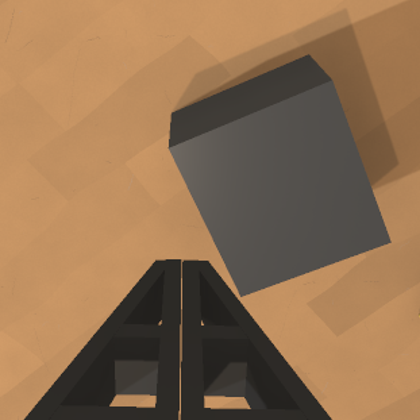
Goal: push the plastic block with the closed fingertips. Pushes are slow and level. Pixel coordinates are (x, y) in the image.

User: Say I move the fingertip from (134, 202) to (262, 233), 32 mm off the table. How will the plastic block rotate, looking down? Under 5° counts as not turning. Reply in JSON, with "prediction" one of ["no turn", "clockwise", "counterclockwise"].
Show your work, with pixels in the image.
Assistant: In the image, it goes mostly right.
The center of mass is at (275, 174). Projected to the push's height, it's at (279, 184).
The push's line passes below the center of mass.
Pushing right, below the center of mass, turns it counterclockwise.
Answer: {"prediction": "counterclockwise"}
